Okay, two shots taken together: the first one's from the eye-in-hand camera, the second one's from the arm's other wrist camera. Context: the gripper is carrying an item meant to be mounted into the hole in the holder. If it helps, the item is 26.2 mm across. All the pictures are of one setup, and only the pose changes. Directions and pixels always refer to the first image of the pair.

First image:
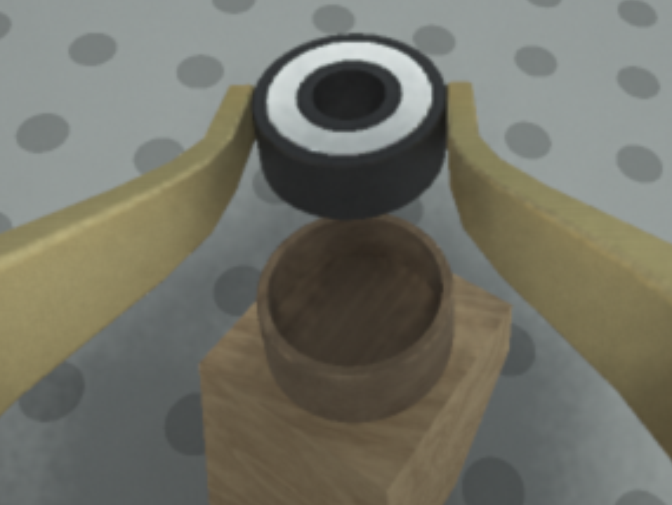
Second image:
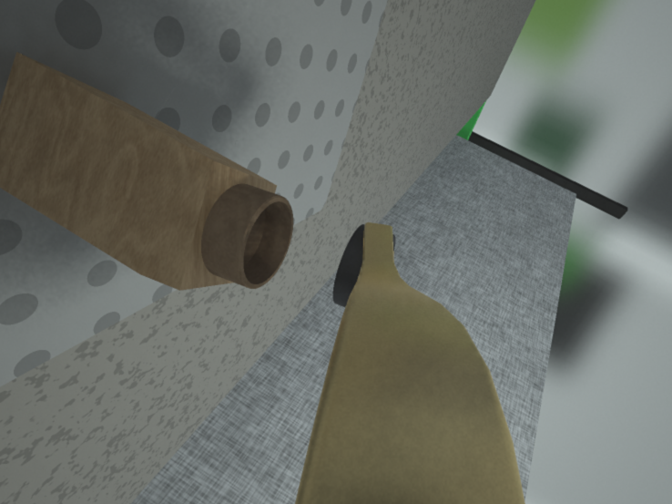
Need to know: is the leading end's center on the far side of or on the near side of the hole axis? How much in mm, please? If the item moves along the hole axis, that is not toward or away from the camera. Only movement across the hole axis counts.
far side, 4.7 mm
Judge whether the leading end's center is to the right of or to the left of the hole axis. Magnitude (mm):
right, 1.5 mm
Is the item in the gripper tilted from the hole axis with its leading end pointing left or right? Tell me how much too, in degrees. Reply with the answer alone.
0°
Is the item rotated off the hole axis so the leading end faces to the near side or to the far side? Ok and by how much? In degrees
0°
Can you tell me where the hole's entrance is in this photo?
[355, 286]
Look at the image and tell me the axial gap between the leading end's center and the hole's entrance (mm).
25.6 mm

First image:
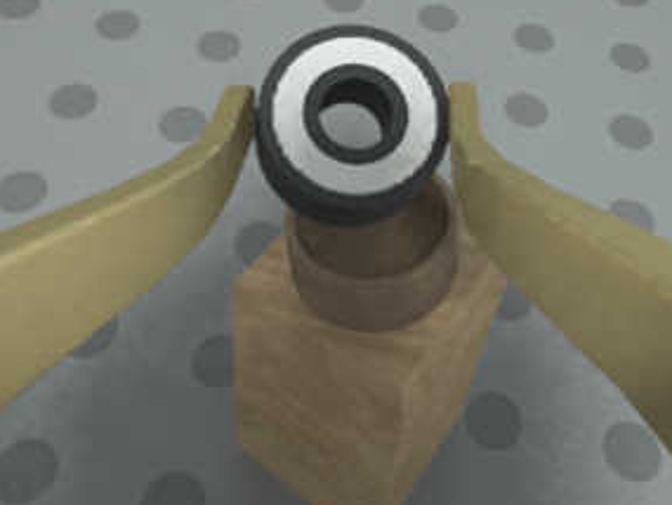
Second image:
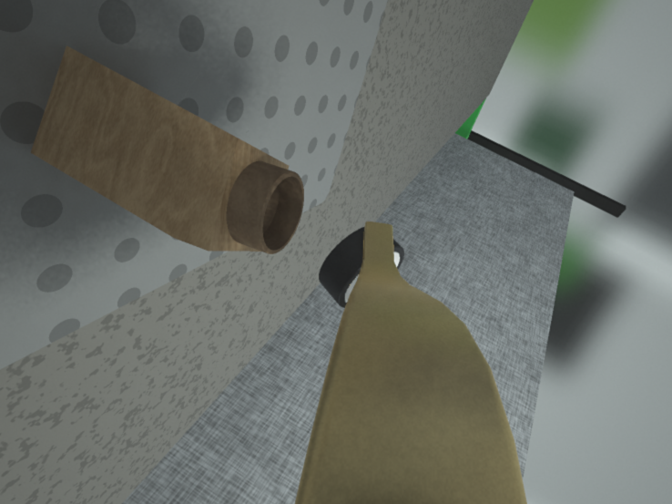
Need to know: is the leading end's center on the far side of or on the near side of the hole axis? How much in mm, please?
near side, 11.4 mm
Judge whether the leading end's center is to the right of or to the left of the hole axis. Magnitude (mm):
left, 2.9 mm
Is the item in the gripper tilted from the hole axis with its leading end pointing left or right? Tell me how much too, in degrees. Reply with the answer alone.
left, 9°
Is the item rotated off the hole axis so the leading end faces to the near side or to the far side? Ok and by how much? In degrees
far side, 27°
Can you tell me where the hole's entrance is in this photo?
[371, 214]
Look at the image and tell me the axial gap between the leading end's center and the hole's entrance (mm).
31.1 mm
